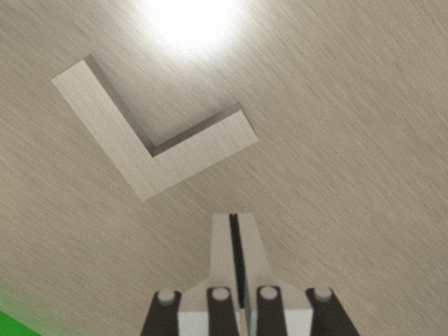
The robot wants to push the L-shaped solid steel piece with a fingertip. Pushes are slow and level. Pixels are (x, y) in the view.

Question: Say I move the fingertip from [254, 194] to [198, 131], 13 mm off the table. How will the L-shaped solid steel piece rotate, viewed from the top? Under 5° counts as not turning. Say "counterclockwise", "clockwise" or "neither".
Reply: counterclockwise
